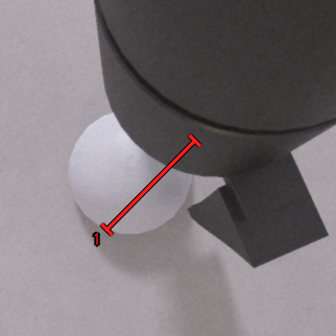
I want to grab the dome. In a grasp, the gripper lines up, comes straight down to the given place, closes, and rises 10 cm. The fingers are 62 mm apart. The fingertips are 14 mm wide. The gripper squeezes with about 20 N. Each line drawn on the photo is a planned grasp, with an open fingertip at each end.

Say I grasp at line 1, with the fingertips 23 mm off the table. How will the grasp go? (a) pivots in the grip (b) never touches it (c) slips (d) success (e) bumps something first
c
